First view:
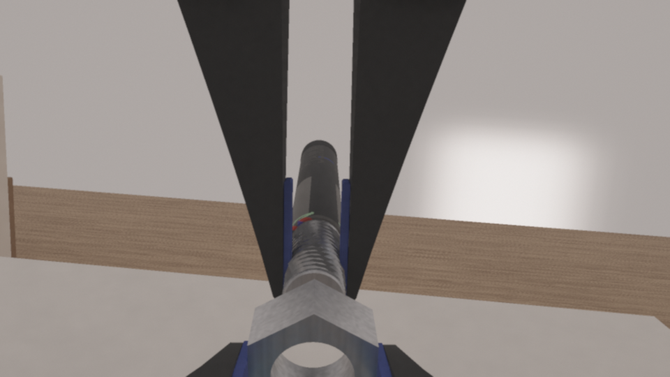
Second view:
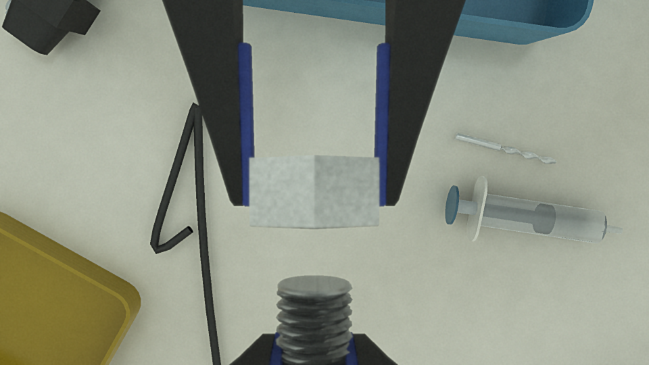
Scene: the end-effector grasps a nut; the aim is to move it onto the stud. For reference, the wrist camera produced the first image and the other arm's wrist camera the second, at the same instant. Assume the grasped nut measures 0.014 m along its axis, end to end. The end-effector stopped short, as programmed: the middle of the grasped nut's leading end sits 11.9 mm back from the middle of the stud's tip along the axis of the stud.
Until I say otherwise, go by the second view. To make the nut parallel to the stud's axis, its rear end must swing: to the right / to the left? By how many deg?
0°

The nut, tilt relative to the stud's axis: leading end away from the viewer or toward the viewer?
Toward

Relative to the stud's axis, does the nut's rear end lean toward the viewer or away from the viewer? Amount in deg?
3° away

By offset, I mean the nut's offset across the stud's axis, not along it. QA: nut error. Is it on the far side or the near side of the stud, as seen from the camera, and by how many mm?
Far side, 2.6 mm
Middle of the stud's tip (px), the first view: (314, 300)
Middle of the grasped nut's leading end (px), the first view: (313, 336)
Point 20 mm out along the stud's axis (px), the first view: (312, 347)
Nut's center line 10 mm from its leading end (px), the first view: (312, 365)
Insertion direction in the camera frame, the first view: [-0.01, -0.30, 0.95]
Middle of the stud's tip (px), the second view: (314, 282)
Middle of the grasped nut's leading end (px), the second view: (314, 224)
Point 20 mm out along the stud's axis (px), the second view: (314, 186)
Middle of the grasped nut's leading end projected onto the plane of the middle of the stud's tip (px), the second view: (314, 279)
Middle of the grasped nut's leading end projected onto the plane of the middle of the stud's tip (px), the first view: (314, 309)

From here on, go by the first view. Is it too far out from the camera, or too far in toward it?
Too far out from the camera, 2.6 mm.

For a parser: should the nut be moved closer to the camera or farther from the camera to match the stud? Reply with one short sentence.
It should be moved closer to the camera.
